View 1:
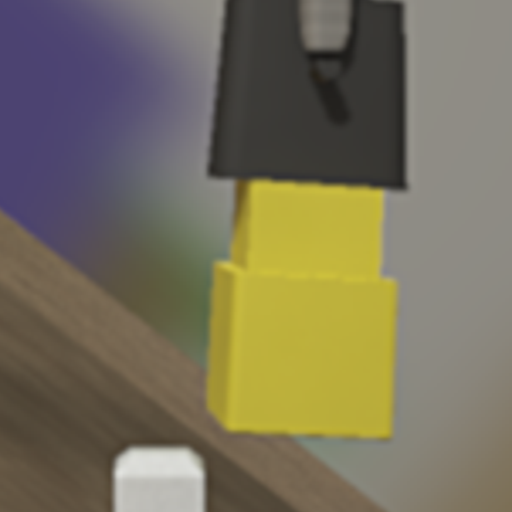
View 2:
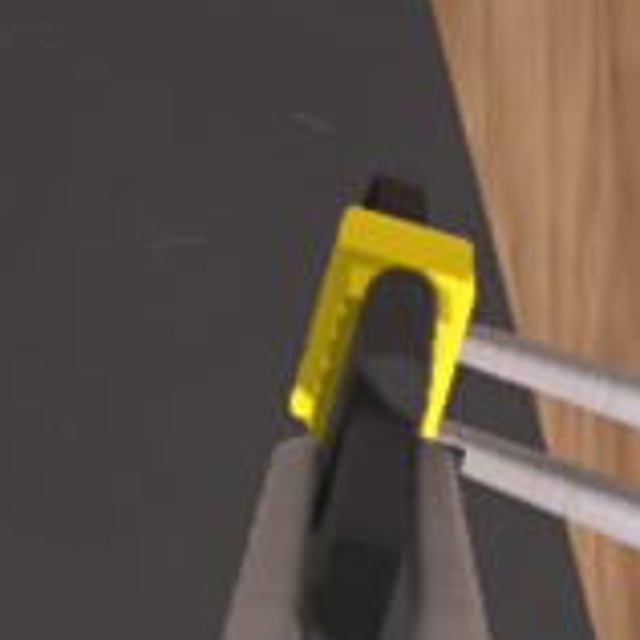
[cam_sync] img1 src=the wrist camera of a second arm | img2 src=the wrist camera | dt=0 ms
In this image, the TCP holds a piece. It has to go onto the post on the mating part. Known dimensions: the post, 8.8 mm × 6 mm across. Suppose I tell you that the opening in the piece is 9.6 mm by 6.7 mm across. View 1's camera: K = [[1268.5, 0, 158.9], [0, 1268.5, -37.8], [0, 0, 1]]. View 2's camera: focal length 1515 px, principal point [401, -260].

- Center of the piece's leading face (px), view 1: [295, 423]
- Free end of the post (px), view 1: [159, 452]
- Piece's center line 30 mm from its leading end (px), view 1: [308, 142]
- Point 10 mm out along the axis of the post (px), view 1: [159, 352]
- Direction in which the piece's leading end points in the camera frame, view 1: [-0.07, 0.98, -0.17]
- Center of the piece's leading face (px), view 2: [388, 299]
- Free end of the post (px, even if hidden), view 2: [386, 431]
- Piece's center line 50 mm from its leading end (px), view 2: [363, 500]
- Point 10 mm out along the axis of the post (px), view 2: [385, 477]
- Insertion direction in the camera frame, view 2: [-0.01, -0.04, 1.00]
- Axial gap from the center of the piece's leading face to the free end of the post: 1 mm
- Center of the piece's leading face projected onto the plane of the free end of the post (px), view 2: [388, 294]
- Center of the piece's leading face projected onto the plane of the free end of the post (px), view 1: [295, 437]
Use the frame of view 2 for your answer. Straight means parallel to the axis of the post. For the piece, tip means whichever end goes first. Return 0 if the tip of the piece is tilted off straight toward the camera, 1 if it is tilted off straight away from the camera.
1
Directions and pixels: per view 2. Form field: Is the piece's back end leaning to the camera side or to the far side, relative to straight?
The back end leans 5.0° to the camera side.
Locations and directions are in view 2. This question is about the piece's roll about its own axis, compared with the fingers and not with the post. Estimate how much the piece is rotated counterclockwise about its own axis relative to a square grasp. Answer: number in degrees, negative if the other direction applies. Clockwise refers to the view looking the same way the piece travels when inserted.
-14.0
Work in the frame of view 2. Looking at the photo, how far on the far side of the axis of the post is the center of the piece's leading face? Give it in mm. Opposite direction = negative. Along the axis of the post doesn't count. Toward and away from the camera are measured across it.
-16
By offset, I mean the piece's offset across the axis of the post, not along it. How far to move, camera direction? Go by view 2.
16 mm away from the camera.
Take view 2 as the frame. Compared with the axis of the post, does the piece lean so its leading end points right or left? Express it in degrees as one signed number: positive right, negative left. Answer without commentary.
2.2
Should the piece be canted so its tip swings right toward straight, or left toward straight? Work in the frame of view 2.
Left
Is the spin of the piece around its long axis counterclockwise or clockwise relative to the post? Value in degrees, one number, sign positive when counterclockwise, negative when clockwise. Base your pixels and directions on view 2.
6.6
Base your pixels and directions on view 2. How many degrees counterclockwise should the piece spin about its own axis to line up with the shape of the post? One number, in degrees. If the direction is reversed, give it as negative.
-6.6
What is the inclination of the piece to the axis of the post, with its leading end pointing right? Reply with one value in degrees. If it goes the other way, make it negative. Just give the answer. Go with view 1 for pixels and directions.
-3.6
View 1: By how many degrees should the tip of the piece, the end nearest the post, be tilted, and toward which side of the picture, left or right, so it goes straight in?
3.6° to the right
